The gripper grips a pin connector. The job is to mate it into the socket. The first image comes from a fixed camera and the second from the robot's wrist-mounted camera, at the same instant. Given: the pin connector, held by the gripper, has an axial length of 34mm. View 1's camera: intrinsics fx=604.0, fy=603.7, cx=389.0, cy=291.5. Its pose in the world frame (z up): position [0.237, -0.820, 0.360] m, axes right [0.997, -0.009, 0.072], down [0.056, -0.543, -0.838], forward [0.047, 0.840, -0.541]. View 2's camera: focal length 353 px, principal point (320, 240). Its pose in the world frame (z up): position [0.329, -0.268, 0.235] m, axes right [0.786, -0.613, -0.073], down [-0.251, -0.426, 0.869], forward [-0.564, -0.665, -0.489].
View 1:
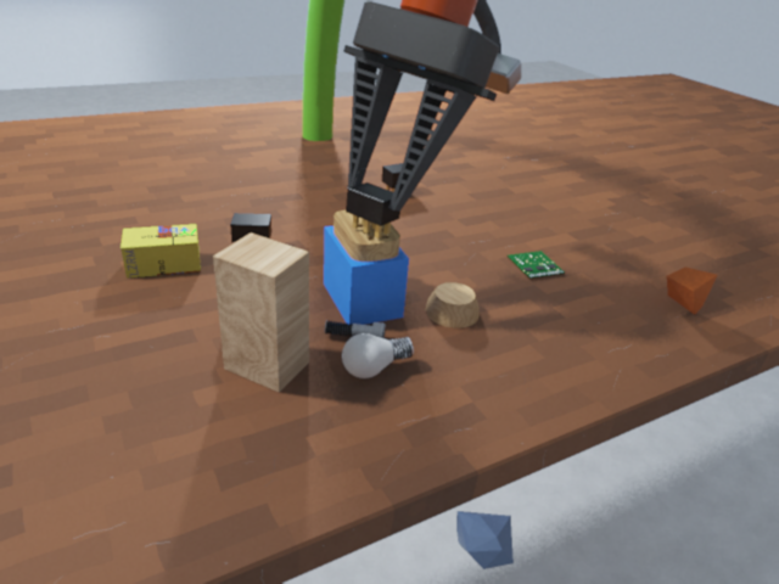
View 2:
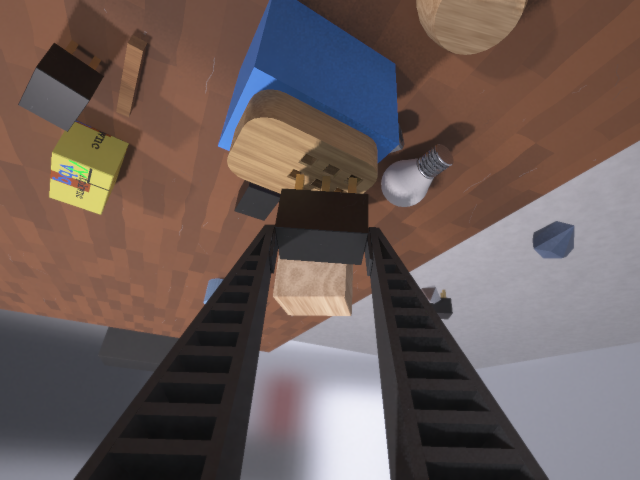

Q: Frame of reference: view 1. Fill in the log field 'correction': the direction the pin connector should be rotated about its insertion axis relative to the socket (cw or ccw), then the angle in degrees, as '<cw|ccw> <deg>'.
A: cw 29.6
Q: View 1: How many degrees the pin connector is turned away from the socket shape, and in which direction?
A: 29.6° counterclockwise
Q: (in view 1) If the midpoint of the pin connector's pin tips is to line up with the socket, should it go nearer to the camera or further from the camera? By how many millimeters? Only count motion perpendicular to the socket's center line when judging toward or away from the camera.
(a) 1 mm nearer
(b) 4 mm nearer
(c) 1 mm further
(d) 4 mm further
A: d
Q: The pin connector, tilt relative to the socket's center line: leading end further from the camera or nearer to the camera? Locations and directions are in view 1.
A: nearer
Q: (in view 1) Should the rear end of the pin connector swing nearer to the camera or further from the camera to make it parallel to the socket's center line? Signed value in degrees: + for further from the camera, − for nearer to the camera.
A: -3.7
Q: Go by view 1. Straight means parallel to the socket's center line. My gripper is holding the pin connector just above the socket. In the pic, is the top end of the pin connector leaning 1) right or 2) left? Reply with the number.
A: 1
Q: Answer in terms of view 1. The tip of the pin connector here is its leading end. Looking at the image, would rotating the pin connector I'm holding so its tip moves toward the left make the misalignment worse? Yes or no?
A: Yes
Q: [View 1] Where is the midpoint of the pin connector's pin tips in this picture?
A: (370, 230)
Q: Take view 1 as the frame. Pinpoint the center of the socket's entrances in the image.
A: (373, 230)
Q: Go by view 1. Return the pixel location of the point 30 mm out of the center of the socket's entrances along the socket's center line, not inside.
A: (375, 197)
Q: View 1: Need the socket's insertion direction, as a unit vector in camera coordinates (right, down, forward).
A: [-0.07, 0.84, 0.54]
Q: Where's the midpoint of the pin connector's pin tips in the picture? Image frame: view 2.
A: (326, 187)
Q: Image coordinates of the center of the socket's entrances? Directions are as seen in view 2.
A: (324, 178)
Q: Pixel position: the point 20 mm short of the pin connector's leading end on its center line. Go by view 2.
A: (323, 221)
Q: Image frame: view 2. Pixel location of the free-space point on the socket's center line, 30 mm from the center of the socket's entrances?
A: (320, 233)
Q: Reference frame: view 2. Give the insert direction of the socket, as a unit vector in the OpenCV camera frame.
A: [0.07, -0.87, 0.49]
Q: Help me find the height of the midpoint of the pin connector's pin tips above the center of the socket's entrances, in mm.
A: 2
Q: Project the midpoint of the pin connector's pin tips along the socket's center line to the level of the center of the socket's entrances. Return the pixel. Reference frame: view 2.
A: (326, 183)
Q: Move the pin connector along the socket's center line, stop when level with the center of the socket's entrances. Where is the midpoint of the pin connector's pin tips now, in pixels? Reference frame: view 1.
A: (370, 232)
